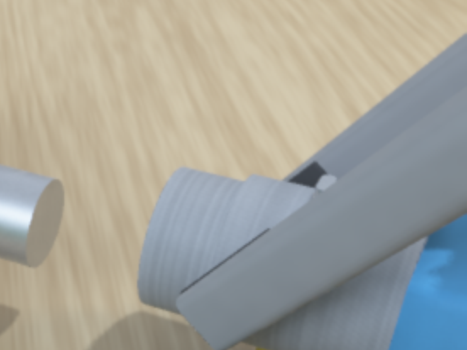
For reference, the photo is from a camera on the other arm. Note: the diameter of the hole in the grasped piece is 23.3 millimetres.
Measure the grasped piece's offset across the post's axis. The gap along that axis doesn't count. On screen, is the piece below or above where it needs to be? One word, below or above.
above
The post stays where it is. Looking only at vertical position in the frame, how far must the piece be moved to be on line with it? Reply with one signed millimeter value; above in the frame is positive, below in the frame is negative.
-5 mm
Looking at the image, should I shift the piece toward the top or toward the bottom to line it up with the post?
Shift it toward the bottom of the image.
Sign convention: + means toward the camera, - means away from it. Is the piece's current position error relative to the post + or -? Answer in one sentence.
The error is -.
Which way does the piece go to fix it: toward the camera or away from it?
Toward the camera, 9 mm.
